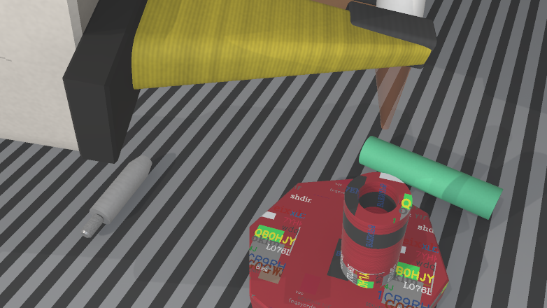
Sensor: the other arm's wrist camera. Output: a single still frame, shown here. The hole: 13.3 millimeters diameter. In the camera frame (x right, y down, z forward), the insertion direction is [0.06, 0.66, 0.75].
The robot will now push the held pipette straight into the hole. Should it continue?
No. Tilt the held pipette's back end 6° towards the camera, pivoting on its bottom. Then guide it straight in.
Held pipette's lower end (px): [385, 127]
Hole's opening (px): [378, 197]
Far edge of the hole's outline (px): [380, 181]
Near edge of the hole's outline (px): [375, 213]
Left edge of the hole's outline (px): [357, 194]
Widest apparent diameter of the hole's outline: 42 px
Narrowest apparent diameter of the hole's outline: 32 px
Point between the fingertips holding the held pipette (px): [421, 16]
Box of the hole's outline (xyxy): [357, 181, 398, 213]
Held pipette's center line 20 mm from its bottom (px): [393, 61]
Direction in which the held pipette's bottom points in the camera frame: [0.05, 0.73, 0.68]
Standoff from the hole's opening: 30.8 mm
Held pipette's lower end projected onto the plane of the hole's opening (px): [375, 197]
